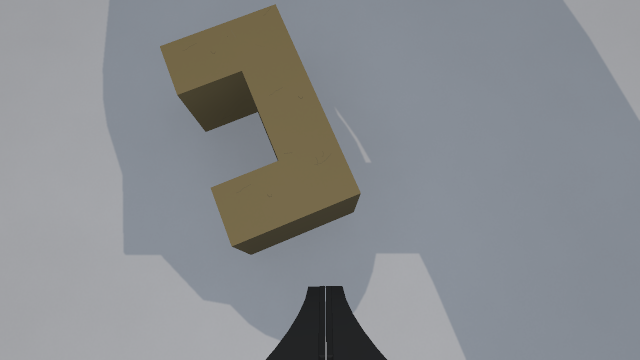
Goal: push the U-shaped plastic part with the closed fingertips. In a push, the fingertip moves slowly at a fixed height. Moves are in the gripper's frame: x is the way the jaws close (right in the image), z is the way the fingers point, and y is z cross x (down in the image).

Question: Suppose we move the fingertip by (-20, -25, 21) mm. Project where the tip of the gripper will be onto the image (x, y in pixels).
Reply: (266, 193)

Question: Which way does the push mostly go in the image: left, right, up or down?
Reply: up

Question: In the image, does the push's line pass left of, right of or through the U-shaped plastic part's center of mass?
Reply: Left of it

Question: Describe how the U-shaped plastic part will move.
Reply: It slides, and turns clockwise by about 10° (seen from above).

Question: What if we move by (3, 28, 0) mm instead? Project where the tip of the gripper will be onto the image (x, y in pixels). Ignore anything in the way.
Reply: (335, 354)
